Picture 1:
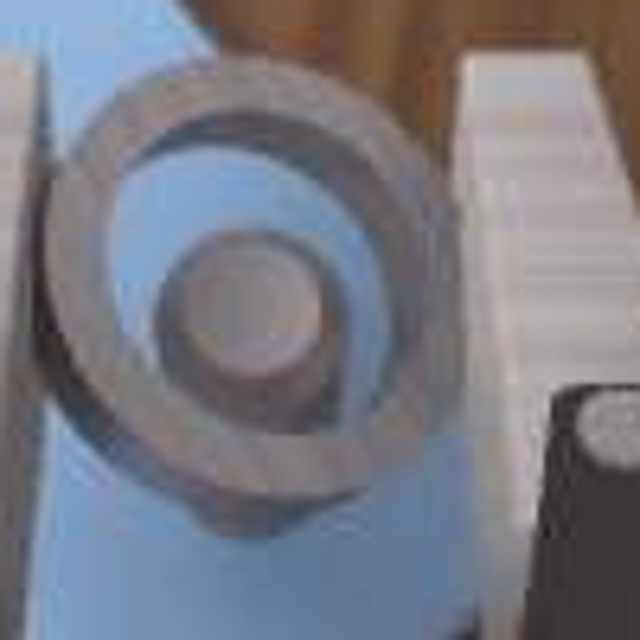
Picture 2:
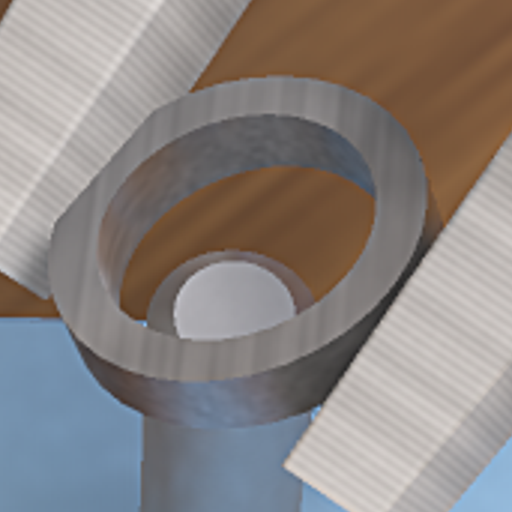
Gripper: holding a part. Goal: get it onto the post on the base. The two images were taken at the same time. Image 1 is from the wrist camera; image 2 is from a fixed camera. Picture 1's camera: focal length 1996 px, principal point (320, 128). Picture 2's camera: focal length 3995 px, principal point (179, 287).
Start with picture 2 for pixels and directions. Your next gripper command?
Tilt the part's back end 18.2° right and 10.7° closer to the camera, pivoting on its bottom. Then guide it straight on.
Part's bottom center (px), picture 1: (238, 300)
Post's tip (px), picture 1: (251, 308)
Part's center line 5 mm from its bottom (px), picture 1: (268, 270)
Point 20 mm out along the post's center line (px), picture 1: (251, 180)
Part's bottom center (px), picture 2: (256, 276)
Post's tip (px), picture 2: (234, 314)
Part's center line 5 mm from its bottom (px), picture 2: (237, 230)
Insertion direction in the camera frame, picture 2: [-0.02, 0.47, 0.88]
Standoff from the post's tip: 5 mm
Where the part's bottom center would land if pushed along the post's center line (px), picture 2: (254, 308)
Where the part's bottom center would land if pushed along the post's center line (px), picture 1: (238, 327)

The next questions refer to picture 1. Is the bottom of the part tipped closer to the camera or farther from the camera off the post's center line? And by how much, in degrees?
Closer, 0.9°
